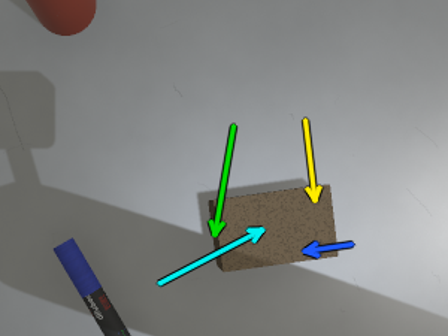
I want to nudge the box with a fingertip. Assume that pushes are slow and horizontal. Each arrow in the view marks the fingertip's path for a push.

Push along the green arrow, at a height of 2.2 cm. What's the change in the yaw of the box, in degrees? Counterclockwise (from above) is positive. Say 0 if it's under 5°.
33
